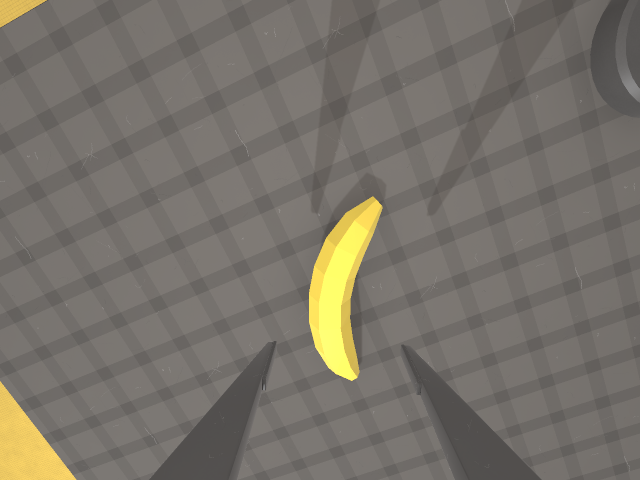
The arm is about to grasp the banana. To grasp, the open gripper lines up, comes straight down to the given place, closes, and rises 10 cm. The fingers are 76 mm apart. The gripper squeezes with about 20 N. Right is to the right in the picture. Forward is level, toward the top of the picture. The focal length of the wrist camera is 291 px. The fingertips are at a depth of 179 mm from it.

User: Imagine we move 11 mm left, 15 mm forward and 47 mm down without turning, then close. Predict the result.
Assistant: It's held firmly, and lifts cleanly.
